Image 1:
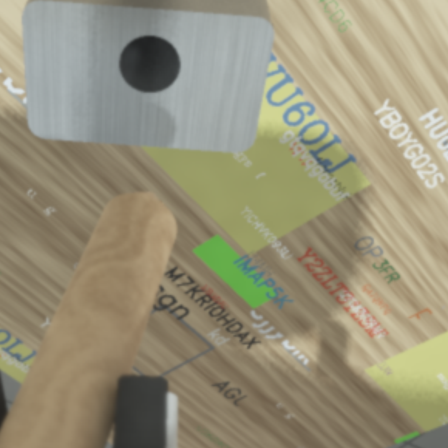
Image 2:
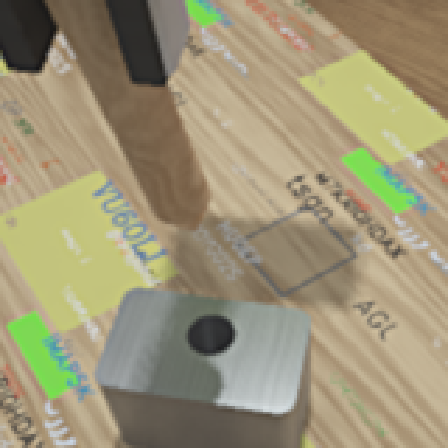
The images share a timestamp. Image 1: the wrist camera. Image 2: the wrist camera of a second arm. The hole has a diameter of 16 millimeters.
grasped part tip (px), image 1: x=150, y=198
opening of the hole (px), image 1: x=149, y=65
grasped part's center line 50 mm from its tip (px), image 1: x=77, y=378
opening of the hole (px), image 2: x=211, y=334
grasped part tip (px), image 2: x=193, y=227
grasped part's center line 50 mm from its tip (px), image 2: x=114, y=53
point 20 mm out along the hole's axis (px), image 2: x=204, y=295
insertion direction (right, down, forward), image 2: [0.03, 0.51, 0.86]
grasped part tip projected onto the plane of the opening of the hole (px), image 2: x=214, y=344
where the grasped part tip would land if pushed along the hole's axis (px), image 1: x=156, y=78
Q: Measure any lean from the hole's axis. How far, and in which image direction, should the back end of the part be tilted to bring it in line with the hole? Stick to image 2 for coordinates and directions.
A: 11° to the right
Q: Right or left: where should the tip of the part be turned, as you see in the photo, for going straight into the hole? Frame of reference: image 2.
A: left
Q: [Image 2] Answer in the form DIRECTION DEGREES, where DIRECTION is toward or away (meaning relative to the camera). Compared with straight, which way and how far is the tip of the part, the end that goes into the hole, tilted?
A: toward 4
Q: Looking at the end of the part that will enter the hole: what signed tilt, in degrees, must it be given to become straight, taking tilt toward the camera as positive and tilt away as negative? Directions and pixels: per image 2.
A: -4°
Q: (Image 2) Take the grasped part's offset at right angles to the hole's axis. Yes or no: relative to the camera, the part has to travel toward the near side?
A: No
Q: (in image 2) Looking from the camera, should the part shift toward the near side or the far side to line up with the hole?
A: Far side
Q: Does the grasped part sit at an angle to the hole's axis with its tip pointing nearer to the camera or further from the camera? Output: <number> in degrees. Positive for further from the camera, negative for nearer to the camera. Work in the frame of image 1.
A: -1
